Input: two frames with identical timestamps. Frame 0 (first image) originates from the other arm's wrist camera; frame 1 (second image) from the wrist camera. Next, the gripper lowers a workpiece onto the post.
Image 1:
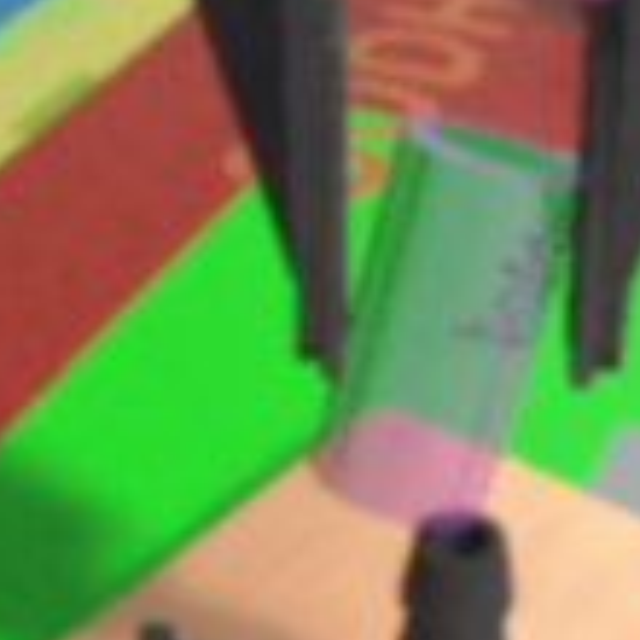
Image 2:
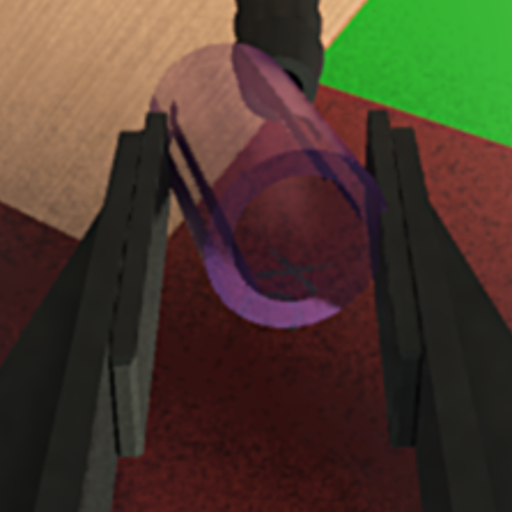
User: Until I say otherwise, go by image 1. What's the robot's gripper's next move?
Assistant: Tilt the workpiece's tail end 14° left and 15° towards the camera, pivoting on its leading end. Shift the workpiece 0.64 cm right. Then push it straight on.

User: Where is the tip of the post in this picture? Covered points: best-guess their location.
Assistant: (460, 538)

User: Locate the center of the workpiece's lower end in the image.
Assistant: (394, 487)

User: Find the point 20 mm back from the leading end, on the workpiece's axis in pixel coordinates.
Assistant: (455, 286)

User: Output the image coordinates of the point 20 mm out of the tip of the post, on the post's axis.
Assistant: (471, 360)

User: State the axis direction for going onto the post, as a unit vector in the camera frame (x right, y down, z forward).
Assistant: [0.08, 0.81, 0.58]

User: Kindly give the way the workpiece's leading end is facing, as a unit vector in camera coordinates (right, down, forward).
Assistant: [-0.20, 0.90, 0.39]

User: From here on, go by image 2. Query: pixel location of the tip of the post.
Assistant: (278, 89)

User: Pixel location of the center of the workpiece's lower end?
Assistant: (222, 113)

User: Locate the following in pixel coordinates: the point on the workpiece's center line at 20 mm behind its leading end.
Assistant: (264, 182)

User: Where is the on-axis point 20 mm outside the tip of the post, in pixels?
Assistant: (280, 199)

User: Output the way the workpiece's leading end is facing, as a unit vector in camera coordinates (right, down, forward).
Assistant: [-0.32, -0.23, 0.92]

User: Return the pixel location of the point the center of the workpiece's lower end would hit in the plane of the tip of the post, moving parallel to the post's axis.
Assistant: (223, 86)

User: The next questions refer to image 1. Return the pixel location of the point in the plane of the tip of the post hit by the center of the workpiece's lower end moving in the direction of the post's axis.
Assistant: (392, 532)
